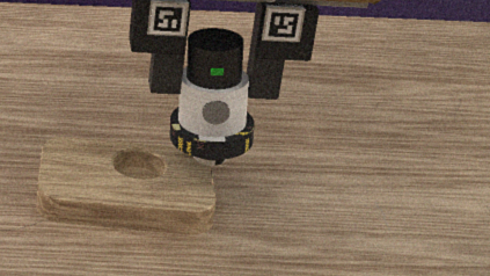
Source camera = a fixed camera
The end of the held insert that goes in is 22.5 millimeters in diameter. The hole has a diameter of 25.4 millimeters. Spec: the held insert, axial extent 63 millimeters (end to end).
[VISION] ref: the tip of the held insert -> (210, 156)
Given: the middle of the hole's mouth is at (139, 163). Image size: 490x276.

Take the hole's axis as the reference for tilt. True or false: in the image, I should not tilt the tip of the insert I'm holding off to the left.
False

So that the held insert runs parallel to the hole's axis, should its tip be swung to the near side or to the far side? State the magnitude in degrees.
1° to the far side

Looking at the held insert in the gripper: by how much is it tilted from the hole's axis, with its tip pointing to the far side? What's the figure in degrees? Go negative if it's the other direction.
-1

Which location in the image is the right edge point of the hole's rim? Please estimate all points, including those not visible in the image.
(165, 167)

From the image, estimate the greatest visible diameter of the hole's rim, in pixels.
52

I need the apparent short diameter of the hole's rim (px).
28

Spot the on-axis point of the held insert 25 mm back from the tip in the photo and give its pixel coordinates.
(212, 111)

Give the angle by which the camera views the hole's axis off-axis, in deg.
57

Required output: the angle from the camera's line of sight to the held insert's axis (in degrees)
58

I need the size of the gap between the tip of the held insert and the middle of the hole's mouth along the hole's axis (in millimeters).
7.5

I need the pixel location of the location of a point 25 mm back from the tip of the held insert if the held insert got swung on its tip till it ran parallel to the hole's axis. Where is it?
(216, 112)

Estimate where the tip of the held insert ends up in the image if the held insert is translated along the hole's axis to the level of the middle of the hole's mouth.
(208, 169)

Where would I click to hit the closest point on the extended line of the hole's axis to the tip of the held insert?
(140, 150)

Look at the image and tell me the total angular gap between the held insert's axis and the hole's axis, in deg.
5
